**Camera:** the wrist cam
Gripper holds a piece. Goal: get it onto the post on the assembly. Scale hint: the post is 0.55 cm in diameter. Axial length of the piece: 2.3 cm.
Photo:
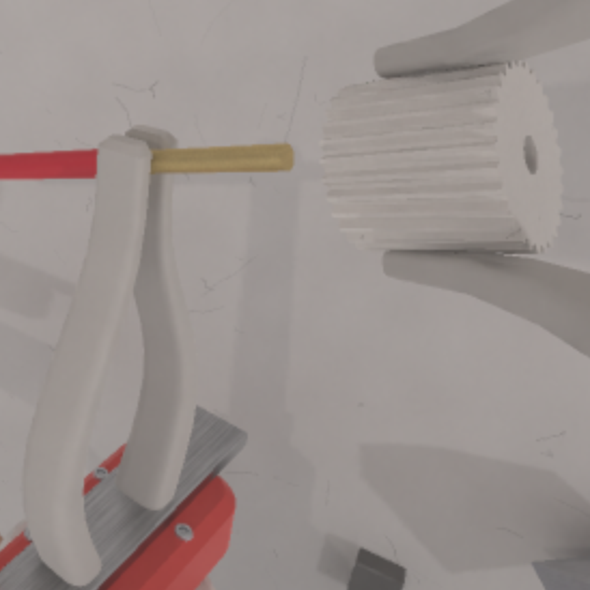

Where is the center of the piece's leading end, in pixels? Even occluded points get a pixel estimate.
(362, 167)

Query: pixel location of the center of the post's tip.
(287, 157)

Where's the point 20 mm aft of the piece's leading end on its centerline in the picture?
(507, 156)

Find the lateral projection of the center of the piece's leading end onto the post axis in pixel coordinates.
(365, 154)

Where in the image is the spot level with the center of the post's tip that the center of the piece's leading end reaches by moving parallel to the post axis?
(283, 168)

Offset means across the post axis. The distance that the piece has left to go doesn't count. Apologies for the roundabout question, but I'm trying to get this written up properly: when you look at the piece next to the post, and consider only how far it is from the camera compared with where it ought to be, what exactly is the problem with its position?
It's too close to the camera

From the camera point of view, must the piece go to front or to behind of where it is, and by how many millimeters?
To behind, 1.7 mm

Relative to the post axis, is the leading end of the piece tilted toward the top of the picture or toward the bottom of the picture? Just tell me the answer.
down
